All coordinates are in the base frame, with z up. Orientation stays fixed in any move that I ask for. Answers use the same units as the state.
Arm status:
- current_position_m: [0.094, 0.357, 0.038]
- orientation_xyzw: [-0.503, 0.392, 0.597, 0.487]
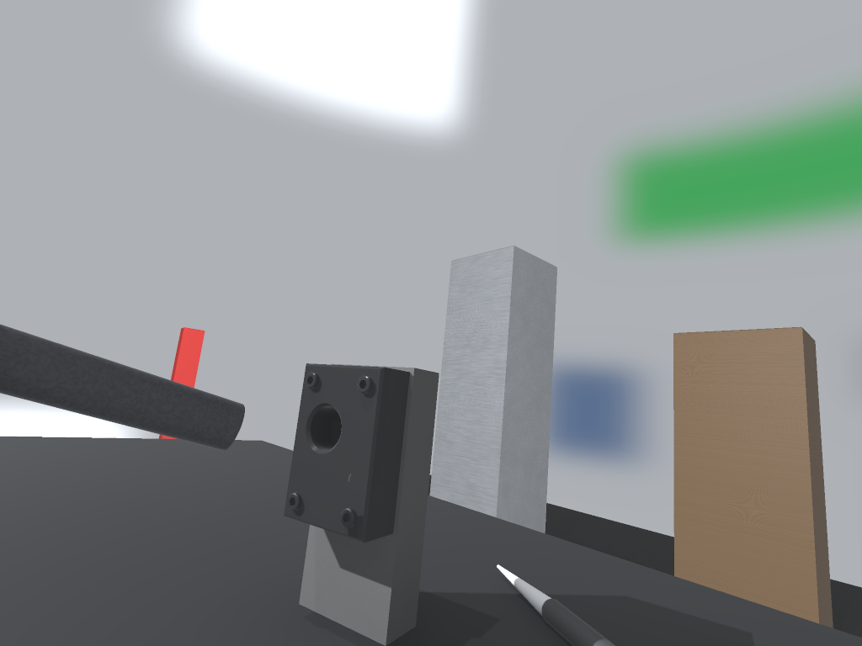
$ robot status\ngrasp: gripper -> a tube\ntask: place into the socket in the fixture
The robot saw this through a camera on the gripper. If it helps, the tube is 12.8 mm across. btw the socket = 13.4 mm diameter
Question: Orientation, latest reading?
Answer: [-0.503, 0.392, 0.597, 0.487]
